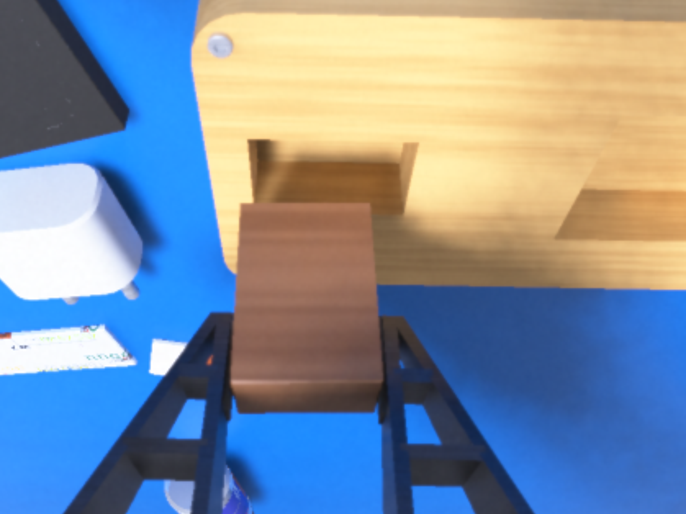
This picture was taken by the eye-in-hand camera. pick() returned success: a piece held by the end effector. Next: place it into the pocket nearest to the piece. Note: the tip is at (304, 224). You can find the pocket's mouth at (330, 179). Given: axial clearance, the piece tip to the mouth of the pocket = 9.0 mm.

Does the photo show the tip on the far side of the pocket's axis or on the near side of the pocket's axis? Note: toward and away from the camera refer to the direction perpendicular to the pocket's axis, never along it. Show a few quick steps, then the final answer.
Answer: Tip at (304, 224), pocket at (330, 179)
Gap along the axis ≈ 9.0 mm
Pushed straight in, it lands at (305, 191)
Its miss has a component of 11.7 px to the far side
Scale that way ≈ 3.24 px/mm
Offset = 11.7 / 3.24 = 3.6 mm
=> Far side

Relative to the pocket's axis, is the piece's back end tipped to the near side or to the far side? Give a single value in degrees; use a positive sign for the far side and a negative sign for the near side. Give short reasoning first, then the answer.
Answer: If it were straight, the piece would be seen about 51° from end-on
It's seen about 51° from end-on
Its back end leans 51 - 51 = 0°
=> 0

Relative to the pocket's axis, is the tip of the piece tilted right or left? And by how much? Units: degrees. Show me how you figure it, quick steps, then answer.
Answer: Tip at (304, 224)
30 mm back along its center line: (306, 350)
If it were straight, that would be at (302, 350)
The difference has a component of 3.6 px right
At about 5.37 px/mm, that's 3.6 / 5.37 = 0.7 mm
Its back end leans asin(0.7 / 30) = 1° that way, so its tip points left
=> 1 deg left

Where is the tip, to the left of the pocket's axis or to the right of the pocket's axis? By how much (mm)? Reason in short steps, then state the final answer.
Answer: Tip at (304, 224), pocket at (330, 179)
Gap along the axis ≈ 9.0 mm
Pushed straight in, it lands at (305, 191)
Its miss has a component of 25.2 px left
Scale that way ≈ 4.69 px/mm
Offset = 25.2 / 4.69 = 5.4 mm
=> 5.4 mm left
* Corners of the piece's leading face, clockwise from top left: (242, 202), (367, 202), (362, 243), (247, 243)
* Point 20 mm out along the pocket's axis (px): (331, 256)
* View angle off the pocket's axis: 47 deg
